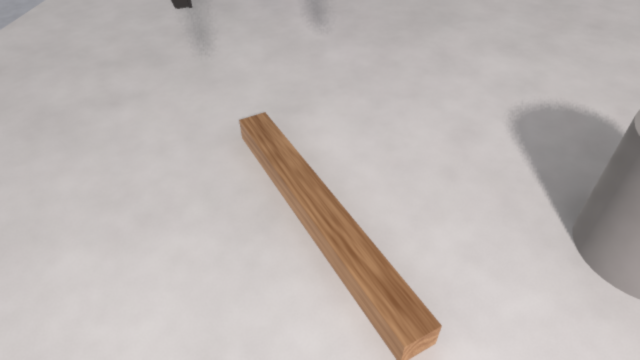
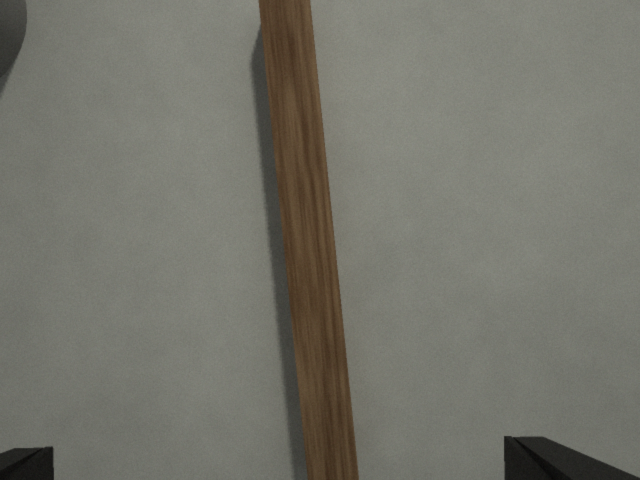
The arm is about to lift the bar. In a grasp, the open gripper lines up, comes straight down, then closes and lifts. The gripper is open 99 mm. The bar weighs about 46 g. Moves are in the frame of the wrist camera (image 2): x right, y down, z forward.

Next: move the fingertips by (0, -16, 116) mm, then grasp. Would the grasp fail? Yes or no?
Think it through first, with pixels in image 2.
Open fingertips: (186, 328) and (413, 323)
Their height above the table: 10 mm
Way in: clear.
The fingers overlap it by 8 mm from their tips.
Width at the pads: 21 mm
Once gripped, the pads press on it head-on.
Weight: about 46 g
Center of mass: (309, 241), 37 mm horizontally from the middle of where it's gripped
The pads can hold that.
Answer: No
